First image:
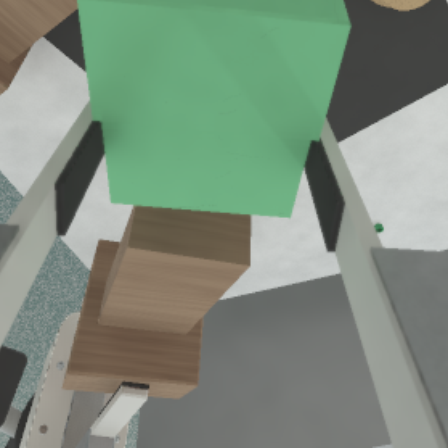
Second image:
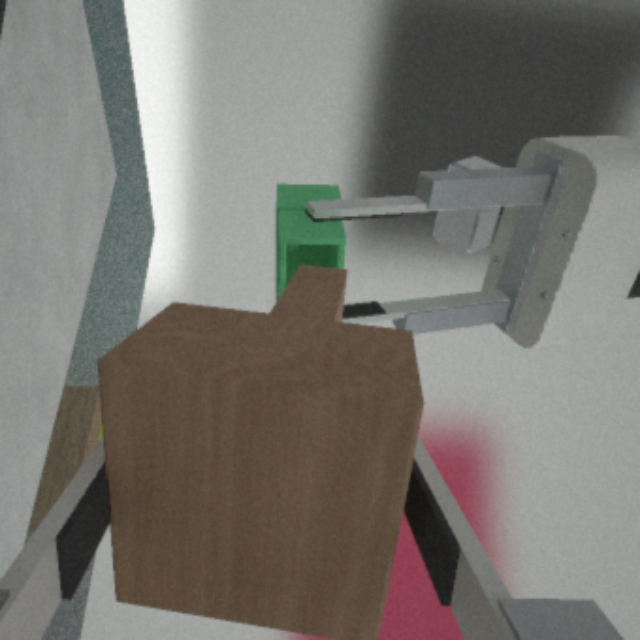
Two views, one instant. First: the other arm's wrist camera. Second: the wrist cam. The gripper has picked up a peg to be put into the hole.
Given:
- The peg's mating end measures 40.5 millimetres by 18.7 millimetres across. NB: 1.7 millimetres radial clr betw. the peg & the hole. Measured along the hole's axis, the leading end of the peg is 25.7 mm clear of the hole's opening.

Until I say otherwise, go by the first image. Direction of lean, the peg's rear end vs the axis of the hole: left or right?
Left

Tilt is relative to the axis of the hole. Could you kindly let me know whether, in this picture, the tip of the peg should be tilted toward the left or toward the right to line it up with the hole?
The tip should be tilted toward the left.

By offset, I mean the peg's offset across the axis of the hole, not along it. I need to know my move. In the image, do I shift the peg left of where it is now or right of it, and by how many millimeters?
Right of it, 2.7 mm

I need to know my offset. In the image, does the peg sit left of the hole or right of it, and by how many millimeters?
Left of it, 2.7 mm

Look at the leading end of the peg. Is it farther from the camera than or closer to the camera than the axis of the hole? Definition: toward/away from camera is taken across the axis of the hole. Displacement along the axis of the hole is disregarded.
Closer

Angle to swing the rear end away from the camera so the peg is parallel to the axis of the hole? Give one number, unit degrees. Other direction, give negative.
-10

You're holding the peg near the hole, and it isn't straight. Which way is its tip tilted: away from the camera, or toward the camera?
toward

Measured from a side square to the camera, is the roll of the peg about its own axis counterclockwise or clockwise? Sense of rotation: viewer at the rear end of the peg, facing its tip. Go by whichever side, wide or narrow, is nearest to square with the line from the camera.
Clockwise
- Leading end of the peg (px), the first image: (193,228)
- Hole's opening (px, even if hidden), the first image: (205,171)
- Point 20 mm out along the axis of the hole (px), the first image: (202,211)
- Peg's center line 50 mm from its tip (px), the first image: (163,278)
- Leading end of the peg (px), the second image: (319,316)
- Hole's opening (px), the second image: (310,291)
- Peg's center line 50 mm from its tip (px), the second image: (303,361)
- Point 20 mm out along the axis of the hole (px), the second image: (311,314)
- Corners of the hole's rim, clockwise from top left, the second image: (286,245), (338,245), (331,333), (284,332)
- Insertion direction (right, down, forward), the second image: [-0.02, -0.60, 0.80]
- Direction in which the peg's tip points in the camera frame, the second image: [0.13, -0.39, 0.91]
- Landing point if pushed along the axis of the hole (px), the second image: (316,286)
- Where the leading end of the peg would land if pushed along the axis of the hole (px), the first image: (196,178)

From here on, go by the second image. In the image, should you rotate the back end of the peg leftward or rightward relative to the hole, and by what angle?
Rightward, 8°
